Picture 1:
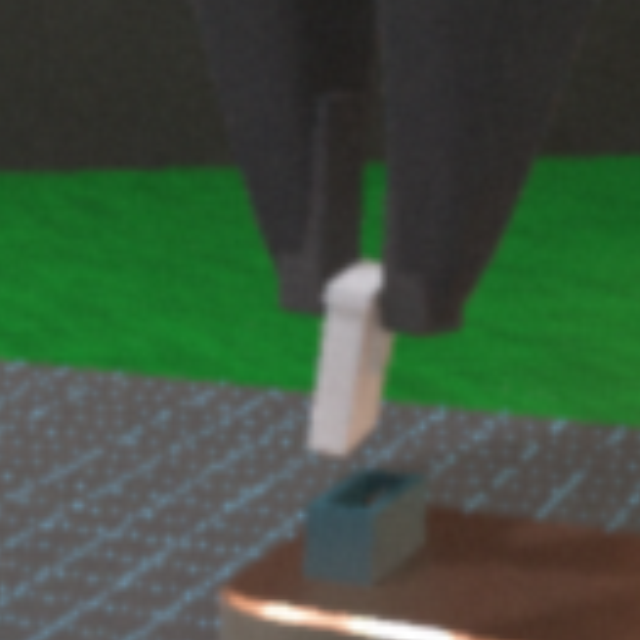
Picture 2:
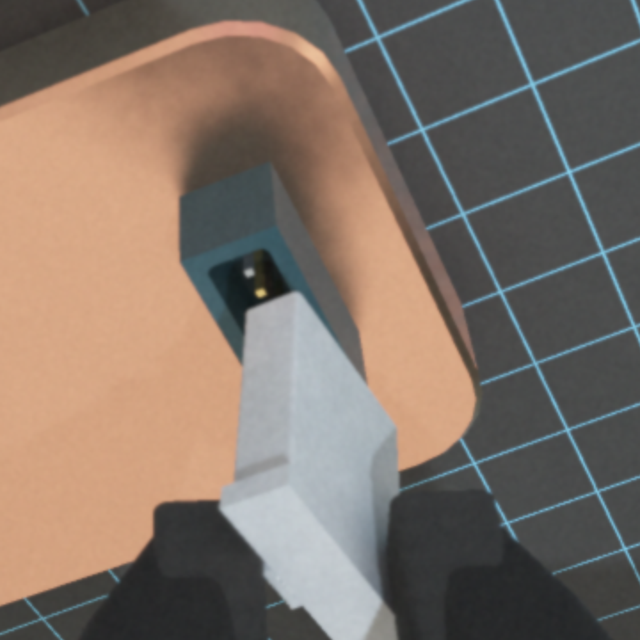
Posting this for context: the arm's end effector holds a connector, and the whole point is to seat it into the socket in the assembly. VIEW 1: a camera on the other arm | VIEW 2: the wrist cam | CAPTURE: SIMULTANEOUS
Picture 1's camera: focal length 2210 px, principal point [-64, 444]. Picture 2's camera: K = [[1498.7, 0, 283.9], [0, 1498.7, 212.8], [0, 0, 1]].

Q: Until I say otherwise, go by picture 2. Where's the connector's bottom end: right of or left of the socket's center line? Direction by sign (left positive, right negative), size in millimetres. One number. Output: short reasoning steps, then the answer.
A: Leading end at [324, 370], socket at [278, 333]
Gap along the axis ≈ 6.7 mm
Pushed straight in, it lands at [317, 318]
Its miss has a component of 40.6 px right
Scale that way ≈ 11.41 px/mm
Offset = 40.6 / 11.41 = 3.6 mm
=> -3.6

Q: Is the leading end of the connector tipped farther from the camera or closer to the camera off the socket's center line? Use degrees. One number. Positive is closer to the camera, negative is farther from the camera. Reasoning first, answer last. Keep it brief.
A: Leading end at [324, 370]
20 mm back along its center line: [320, 561]
If it were straight, that would be at [346, 554]
The difference has a component of 5.1 px farther from the camera
At about 9.16 px/mm, that's 5.1 / 9.16 = 0.6 mm
Its rear end leans asin(0.6 / 20) = 2° that way, so its leading end points closer to the camera
=> 2

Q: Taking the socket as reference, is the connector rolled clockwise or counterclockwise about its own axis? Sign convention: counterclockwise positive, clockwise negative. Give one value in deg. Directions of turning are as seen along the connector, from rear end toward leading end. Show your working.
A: Across its leading end, its midline runs from [298, 380] to [350, 360]
Matched to the socket, that would run from [296, 377] to [352, 362]
So it's rolled about 6° counterclockwise
=> 6

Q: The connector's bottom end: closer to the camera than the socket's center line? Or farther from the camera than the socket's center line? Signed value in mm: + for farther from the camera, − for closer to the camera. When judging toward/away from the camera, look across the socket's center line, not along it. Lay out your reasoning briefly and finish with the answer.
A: Picture 2: leading end at [324, 370], socket at [278, 333]
Picture 1: leading end at [342, 436], socket at [368, 490]
Let g be the gap along the axis, d the offset away from picture 2's camera, and s the offset to the right in picture 2
s ≈ 3.6 mm
In picture 2 it looks 3.4 mm out along the axis: 0.65 g + 0.76 d - 0.02 s = 3.4
In picture 1 it looks 6.8 mm out along the axis: 0.97 g + 0.21 d + 0.15 s = 6.8
Solving: g = 6.7 mm, d = -1.2 mm
=> -1.2

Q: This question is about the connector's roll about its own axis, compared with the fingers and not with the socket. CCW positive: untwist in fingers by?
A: -30°

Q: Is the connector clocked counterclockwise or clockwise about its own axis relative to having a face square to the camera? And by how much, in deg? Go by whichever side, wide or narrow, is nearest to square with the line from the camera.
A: Counterclockwise, 29°

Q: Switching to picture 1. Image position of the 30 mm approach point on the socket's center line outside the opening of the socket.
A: [379, 262]

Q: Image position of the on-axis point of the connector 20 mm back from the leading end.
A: [364, 287]

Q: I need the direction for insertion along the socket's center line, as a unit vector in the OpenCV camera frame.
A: [0.00, 0.97, 0.24]

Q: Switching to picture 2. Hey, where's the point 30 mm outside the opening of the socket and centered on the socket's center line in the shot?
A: [302, 606]

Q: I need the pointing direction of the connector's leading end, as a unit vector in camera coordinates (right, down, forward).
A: [0.03, -0.62, 0.79]

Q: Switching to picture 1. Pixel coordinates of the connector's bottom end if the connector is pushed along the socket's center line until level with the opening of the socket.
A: [340, 486]
